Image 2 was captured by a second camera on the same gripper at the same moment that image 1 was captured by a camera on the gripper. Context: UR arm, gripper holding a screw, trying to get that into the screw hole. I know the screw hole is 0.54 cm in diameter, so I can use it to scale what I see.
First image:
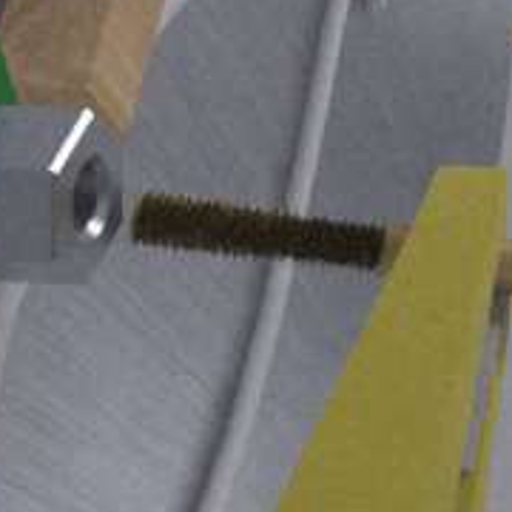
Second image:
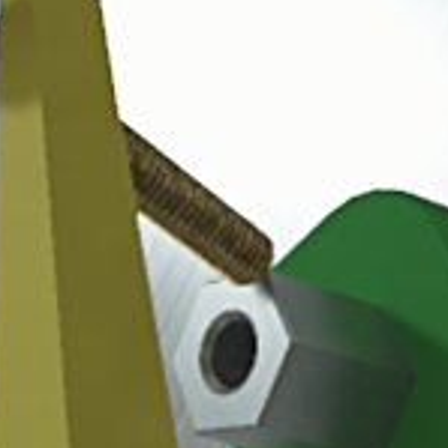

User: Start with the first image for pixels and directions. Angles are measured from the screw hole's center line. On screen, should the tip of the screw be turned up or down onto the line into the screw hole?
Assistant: down

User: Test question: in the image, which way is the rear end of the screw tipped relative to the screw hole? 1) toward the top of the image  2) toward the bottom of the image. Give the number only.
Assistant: 2

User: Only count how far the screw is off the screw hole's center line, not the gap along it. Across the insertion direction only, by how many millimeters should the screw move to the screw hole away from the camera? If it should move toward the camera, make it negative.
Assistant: -7.2 mm

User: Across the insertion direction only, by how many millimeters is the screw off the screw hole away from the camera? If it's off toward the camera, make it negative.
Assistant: +7.2 mm

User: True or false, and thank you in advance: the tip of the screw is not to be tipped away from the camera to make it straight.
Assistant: False

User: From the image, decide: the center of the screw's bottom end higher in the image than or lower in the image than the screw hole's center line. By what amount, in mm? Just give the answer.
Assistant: 1.3 mm lower
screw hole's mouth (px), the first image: (91, 197)
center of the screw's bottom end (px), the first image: (135, 215)
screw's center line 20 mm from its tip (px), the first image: (378, 248)
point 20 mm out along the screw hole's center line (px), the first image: (342, 209)
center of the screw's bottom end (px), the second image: (251, 260)
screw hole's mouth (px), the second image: (228, 351)
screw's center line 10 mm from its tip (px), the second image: (170, 197)
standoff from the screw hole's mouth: 0.7 mm
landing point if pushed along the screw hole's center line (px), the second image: (258, 262)
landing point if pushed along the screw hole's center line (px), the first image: (127, 215)

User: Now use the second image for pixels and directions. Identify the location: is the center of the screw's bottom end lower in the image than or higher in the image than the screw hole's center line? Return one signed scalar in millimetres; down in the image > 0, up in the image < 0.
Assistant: -7.2

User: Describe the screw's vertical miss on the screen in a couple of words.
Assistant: Too far up
